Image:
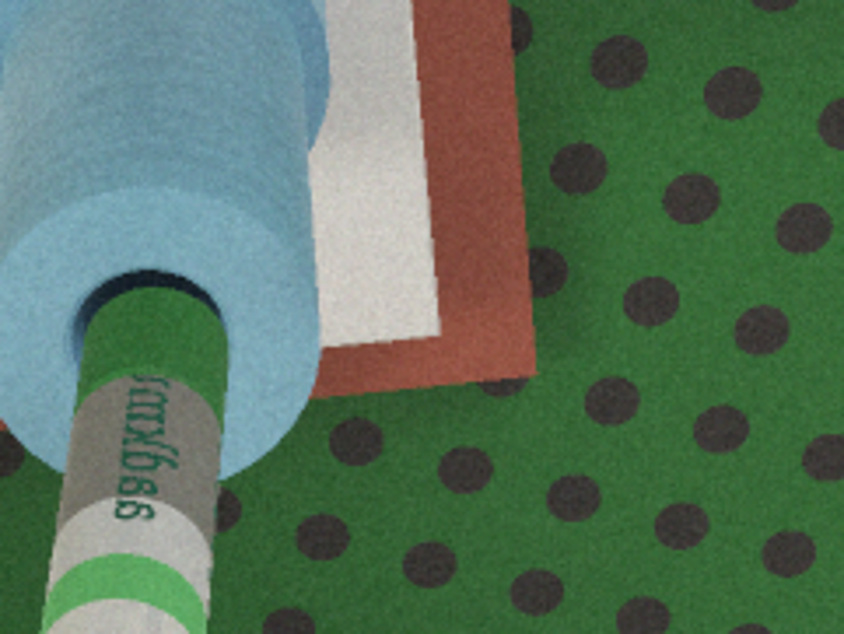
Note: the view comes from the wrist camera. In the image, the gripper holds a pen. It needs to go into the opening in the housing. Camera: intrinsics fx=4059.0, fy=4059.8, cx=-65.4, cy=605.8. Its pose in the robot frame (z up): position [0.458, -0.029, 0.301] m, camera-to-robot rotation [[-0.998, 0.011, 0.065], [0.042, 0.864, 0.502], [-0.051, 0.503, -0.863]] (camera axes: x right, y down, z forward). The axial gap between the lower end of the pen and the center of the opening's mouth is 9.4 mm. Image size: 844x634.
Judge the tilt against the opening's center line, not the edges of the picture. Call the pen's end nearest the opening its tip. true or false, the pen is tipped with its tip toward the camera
true
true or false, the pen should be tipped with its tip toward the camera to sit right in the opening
false
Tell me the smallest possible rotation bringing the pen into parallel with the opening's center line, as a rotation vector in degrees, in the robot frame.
[2, -3, 0]
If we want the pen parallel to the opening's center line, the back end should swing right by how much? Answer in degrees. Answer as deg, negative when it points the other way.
3
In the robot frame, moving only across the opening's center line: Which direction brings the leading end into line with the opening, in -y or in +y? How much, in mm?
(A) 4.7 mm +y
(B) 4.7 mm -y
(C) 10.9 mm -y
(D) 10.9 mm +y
A
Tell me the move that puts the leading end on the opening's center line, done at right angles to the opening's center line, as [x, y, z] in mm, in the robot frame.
[0.6, 4.7, 0.0]
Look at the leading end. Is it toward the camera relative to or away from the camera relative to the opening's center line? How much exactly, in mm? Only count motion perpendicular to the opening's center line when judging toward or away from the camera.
Toward, 4.7 mm
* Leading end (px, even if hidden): (157, 344)
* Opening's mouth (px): (149, 344)
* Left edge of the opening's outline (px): (70, 343)
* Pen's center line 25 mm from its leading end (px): (131, 561)
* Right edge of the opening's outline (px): (227, 344)
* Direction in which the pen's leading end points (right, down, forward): [0.10, -0.54, 0.84]
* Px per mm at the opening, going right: 15.8
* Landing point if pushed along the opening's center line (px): (157, 276)
